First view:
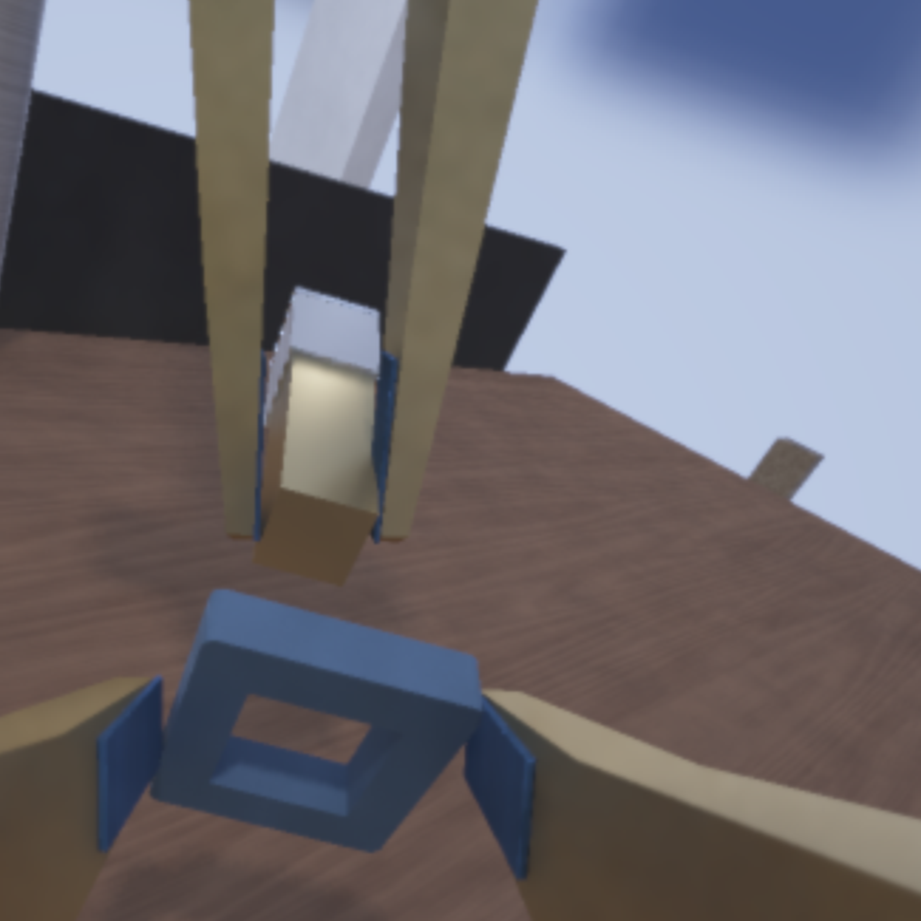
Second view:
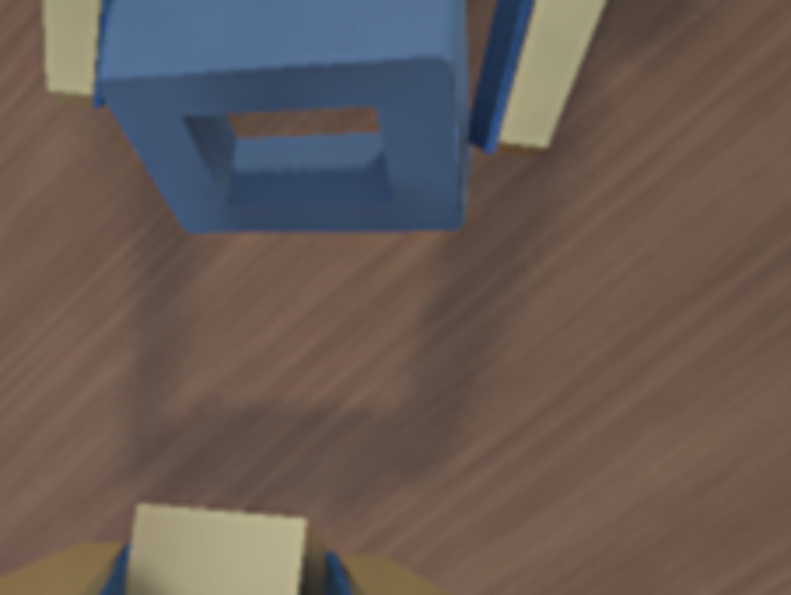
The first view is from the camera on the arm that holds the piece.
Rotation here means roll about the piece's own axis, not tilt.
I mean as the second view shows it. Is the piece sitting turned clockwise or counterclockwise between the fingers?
counterclockwise
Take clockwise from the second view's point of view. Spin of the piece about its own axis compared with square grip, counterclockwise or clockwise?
counterclockwise
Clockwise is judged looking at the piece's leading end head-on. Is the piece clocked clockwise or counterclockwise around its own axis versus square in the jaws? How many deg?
counterclockwise, 18 degrees
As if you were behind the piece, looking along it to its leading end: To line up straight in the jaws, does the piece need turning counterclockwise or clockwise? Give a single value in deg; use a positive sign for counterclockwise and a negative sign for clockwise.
+18
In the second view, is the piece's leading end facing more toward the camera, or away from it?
toward
